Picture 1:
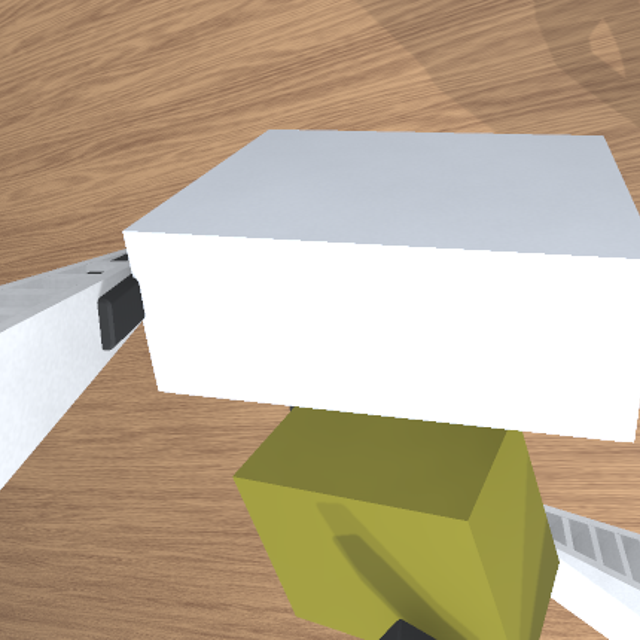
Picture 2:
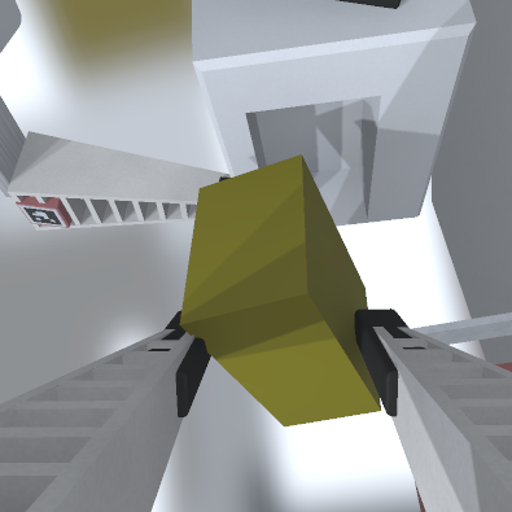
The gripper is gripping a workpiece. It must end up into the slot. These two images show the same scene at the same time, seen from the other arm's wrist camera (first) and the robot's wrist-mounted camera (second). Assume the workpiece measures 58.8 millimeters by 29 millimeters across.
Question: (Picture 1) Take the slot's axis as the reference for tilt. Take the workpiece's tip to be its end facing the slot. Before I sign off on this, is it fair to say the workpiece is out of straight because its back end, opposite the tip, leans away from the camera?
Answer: No
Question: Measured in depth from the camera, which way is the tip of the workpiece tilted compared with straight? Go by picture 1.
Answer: Away from the camera
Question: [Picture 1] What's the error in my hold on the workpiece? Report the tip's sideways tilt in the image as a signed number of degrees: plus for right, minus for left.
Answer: -14°
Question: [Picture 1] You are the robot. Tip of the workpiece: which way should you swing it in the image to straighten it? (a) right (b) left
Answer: a
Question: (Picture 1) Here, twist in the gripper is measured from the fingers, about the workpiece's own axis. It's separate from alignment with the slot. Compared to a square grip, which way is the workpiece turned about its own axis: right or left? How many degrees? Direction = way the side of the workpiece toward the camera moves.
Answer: 22° left
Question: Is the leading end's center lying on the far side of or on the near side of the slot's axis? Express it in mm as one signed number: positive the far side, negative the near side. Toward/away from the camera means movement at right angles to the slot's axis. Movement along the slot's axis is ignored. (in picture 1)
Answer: -9.6
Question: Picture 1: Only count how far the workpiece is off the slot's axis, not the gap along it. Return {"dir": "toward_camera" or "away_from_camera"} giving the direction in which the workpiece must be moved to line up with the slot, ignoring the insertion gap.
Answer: {"dir": "away_from_camera"}
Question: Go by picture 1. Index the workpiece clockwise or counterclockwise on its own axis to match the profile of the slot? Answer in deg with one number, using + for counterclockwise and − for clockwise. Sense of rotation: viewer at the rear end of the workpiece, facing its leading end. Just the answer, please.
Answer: -16
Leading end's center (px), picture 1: (370, 444)
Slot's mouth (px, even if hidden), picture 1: (375, 331)
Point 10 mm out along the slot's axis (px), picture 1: (377, 368)
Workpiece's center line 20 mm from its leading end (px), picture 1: (396, 514)
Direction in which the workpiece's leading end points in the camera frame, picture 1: [-0.29, -0.92, -0.26]
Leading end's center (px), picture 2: (291, 243)
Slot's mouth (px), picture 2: (316, 175)
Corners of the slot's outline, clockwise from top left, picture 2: (245, 113), (381, 95), (367, 220), (273, 230)
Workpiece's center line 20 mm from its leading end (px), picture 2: (292, 297)
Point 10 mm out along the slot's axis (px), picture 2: (320, 203)
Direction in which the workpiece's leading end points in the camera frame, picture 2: [0.00, -0.78, 0.63]
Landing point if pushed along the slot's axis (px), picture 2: (285, 179)
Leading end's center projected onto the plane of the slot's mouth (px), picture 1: (364, 359)
